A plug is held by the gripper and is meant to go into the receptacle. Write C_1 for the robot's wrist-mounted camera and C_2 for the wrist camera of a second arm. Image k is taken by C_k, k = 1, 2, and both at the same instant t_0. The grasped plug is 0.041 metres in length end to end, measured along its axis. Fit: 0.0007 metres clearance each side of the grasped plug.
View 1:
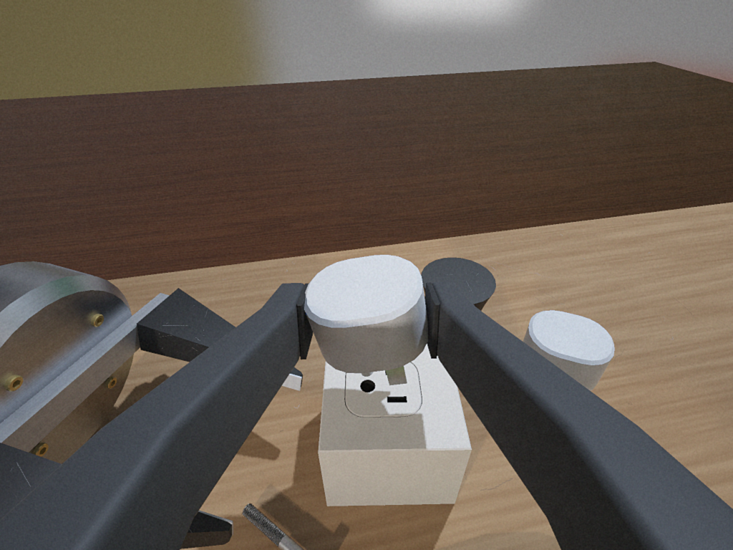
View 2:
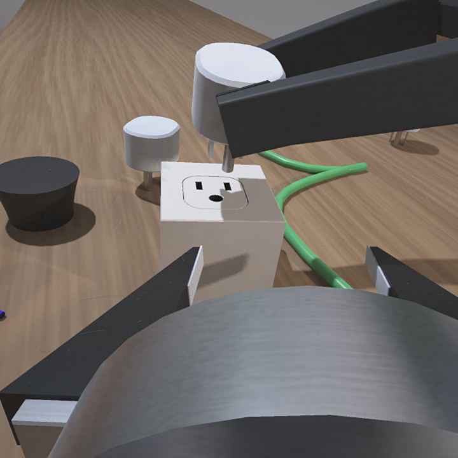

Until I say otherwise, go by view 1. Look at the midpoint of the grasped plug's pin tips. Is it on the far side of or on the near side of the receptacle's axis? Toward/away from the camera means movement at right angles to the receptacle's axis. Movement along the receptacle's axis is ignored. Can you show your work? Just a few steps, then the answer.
View 1: bottom at [383, 370], receptacle at [382, 385]
View 2: bottom at [226, 161], receptacle at [214, 191]
Let g be the gap along the axis, d the offset away from view 1's camera, and s the offset to the right in view 1
s ≈ 0.0 mm
In view 1 it looks 5.4 mm out along the axis: 0.58 g + 0.81 d = 5.4
In view 2 it looks 12.7 mm out along the axis: 0.88 g - 0.04 d + 0.47 s = 12.7
Solving: g = 14.3 mm, d = -3.6 mm
Answer: near side
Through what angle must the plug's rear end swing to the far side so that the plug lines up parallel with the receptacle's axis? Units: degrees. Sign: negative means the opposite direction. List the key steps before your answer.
If it were straight, the plug would be seen about 38° from end-on
It's seen about 38° from end-on
Its rear end leans 38 - 38 = 0°
Answer: 0
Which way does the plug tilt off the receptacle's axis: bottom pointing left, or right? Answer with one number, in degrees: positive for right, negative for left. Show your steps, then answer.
Bottom at [383, 370]
30 mm back along its center line: [368, 312]
If it were straight, that would be at [385, 310]
The difference has a component of 16.8 px left
At about 3.16 px/mm, that's 16.8 / 3.16 = 5.3 mm
Its rear end leans asin(5.3 / 30) = 10° that way, so its bottom points right
Answer: +10
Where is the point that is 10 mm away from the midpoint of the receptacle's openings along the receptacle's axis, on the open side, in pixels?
[383, 369]
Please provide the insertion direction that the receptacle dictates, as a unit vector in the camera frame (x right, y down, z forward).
[0.01, 0.78, 0.63]
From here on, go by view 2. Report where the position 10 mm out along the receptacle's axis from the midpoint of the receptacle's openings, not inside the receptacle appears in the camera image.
[216, 170]
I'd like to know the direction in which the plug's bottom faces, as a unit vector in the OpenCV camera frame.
[-0.13, 0.72, 0.68]
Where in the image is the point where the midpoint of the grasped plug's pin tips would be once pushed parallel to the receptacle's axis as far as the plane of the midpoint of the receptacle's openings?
[222, 192]
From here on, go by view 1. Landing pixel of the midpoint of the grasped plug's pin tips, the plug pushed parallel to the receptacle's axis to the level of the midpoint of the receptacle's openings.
[382, 393]
